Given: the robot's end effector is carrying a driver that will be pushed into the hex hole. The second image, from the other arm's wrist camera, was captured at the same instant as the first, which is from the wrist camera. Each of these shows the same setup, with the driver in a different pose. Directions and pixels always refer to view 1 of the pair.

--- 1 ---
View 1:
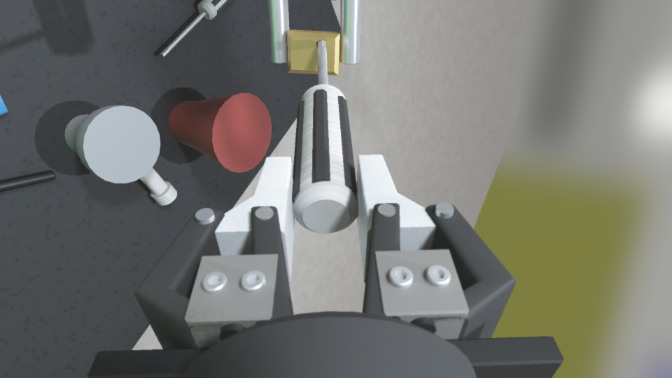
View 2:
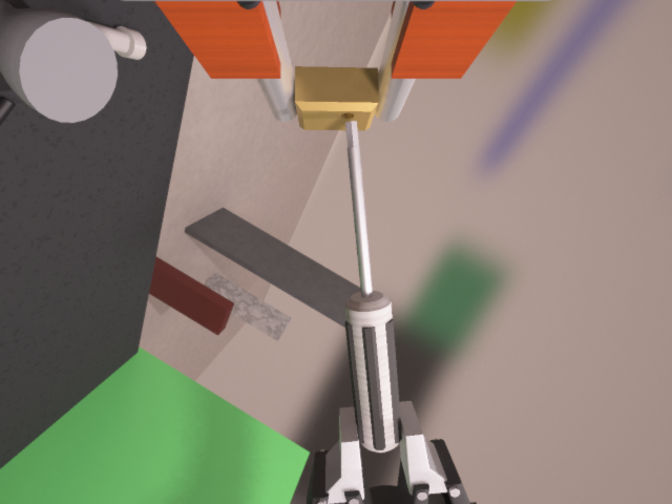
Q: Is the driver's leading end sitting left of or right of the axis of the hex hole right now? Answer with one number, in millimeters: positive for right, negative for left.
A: 1.3
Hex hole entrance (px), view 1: (320,44)
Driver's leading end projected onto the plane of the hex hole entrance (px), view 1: (322,43)

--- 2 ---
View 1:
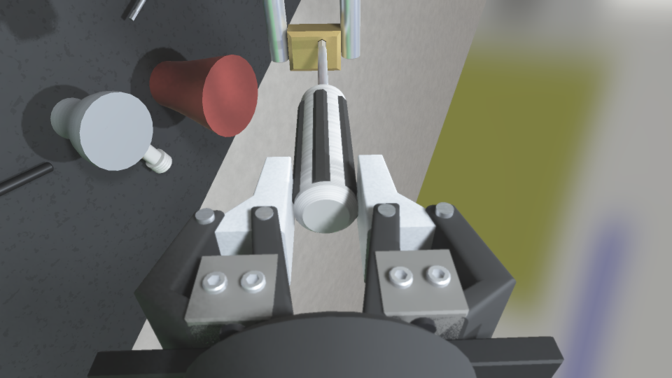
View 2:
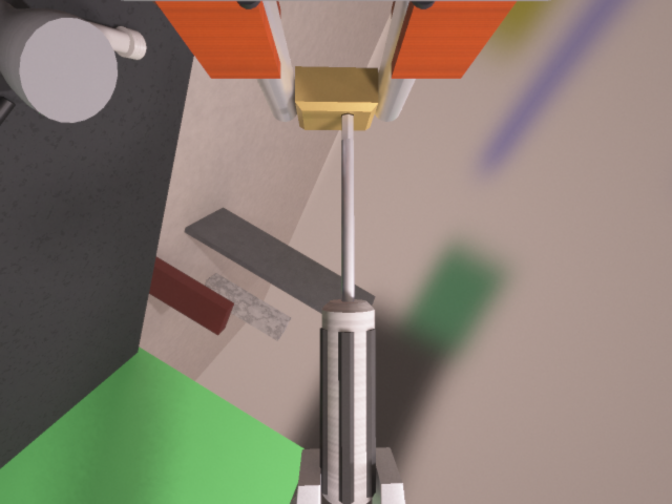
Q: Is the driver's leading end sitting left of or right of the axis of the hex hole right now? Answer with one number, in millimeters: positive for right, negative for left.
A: 0.0
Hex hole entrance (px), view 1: (322,43)
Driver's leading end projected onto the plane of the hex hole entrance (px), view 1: (322,43)

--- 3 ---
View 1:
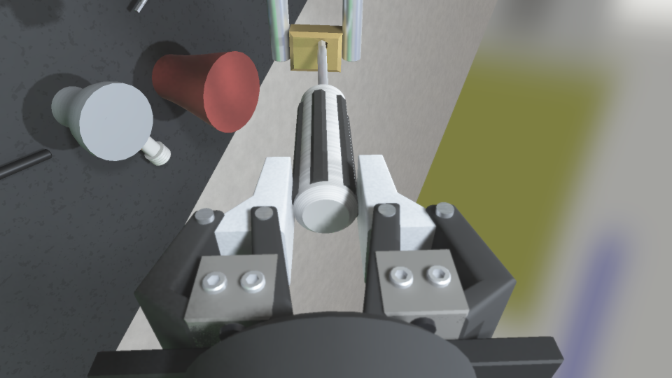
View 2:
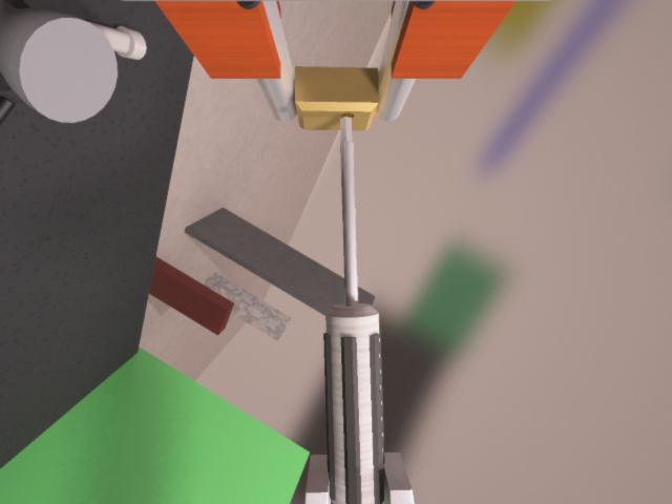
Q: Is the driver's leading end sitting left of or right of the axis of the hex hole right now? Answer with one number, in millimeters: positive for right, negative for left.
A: -0.8
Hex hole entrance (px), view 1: (323,45)
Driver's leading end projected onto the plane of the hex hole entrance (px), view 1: (321,42)

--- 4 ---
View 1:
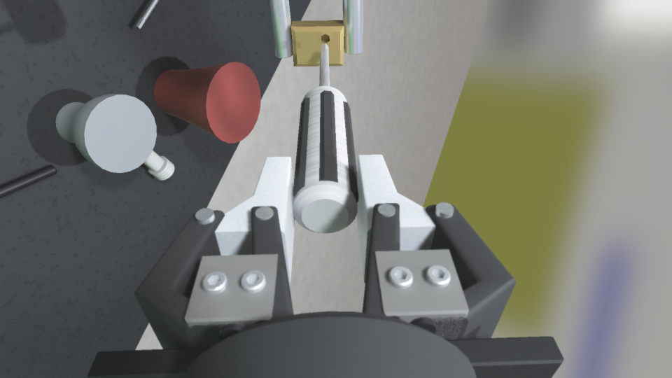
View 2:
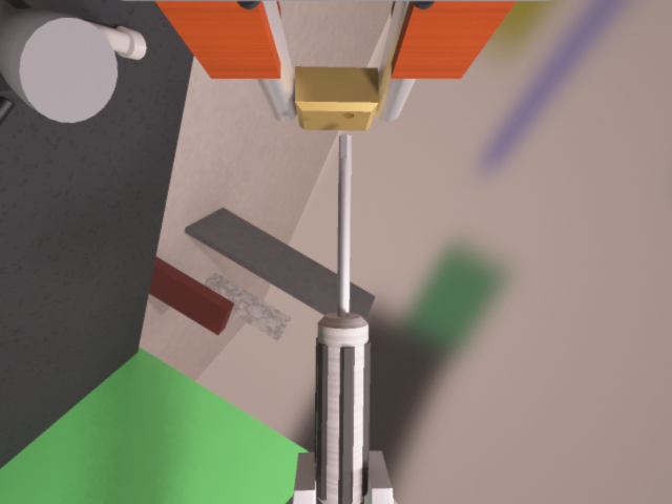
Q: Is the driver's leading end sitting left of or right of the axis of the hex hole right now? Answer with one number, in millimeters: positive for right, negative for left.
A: -0.8
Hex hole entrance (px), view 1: (325,38)
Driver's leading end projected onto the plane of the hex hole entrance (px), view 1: (324,43)

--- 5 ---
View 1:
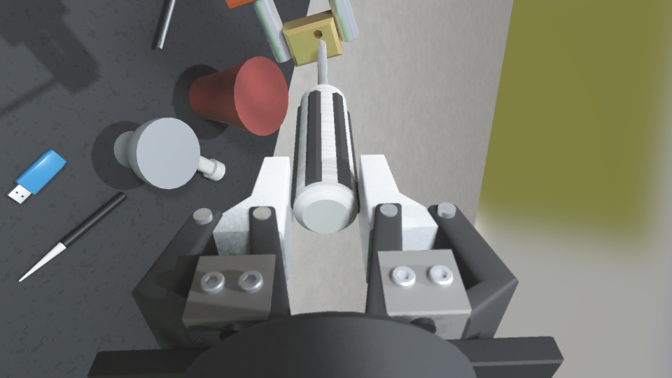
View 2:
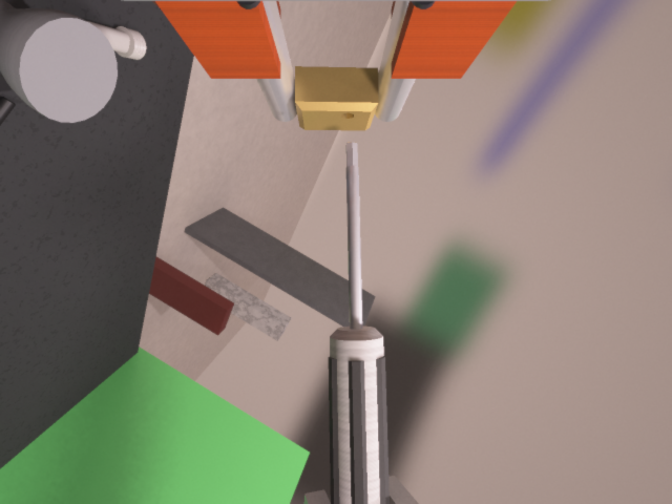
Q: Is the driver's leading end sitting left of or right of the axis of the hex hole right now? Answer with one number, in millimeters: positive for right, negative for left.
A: 2.3
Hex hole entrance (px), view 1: (317,34)
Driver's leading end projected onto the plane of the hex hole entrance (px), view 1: (321,36)
